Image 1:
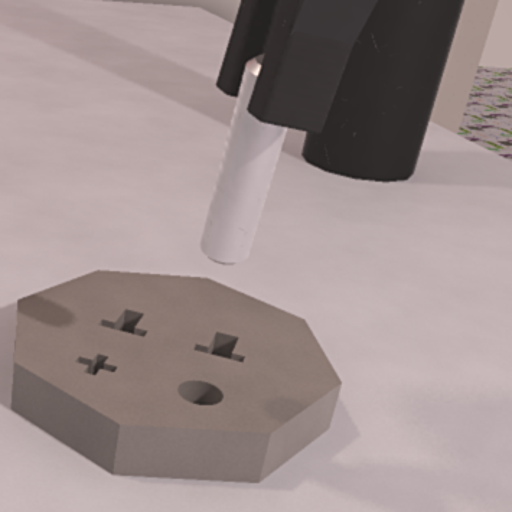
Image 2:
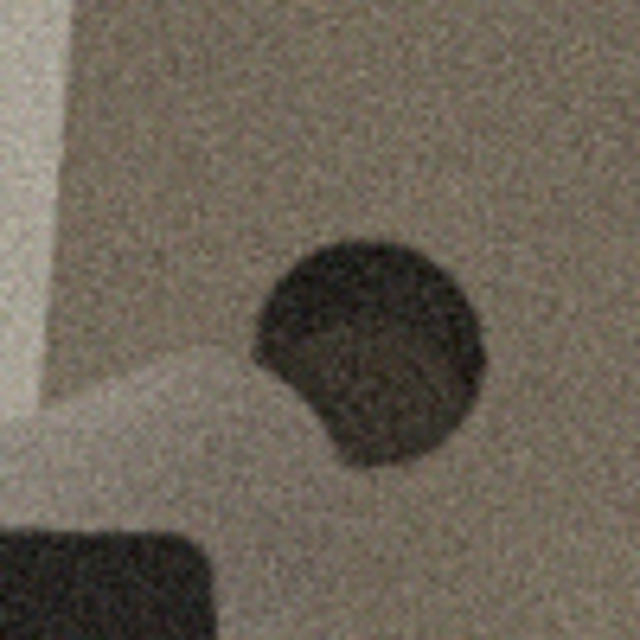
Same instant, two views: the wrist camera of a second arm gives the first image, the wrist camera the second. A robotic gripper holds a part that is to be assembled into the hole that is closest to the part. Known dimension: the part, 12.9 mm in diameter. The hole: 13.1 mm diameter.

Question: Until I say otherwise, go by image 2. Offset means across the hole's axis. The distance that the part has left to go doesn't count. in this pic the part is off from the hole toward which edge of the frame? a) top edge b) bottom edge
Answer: a
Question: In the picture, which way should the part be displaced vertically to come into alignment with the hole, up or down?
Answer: Down
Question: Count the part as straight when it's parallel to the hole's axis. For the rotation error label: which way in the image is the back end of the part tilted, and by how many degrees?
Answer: Left, 11.9°
